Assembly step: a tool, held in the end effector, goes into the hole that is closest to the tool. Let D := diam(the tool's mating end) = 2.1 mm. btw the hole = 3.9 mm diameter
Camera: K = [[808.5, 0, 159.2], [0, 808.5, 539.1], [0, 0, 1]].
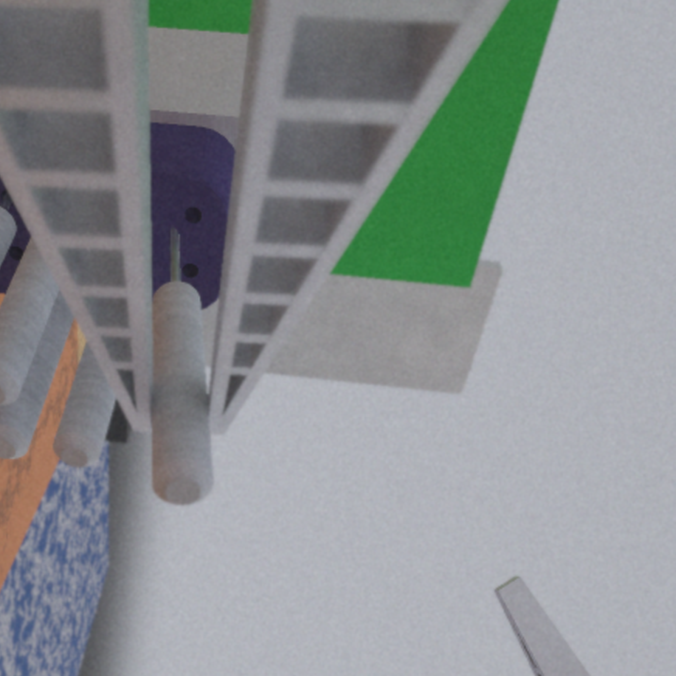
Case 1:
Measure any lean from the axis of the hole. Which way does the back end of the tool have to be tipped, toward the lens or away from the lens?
Away from the lens

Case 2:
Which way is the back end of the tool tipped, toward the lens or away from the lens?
Toward the lens
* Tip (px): (173, 227)
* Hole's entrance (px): (193, 215)
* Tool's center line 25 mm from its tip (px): (175, 285)
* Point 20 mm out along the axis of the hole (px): (181, 266)
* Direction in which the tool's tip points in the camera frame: [0.00, -0.72, 0.69]
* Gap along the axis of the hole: 5.4 mm
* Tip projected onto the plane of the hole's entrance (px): (176, 214)
